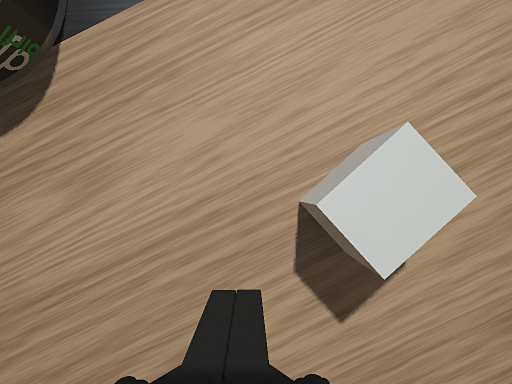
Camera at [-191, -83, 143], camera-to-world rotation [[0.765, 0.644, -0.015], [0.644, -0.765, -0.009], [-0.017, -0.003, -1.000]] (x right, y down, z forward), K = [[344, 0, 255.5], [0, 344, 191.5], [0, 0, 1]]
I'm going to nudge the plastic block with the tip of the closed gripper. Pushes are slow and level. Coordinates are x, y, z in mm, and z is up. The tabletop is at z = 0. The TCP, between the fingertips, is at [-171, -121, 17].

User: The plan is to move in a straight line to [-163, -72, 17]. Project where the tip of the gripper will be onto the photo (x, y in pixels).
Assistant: [340, 220]

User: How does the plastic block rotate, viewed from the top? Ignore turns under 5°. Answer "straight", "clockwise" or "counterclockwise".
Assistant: straight
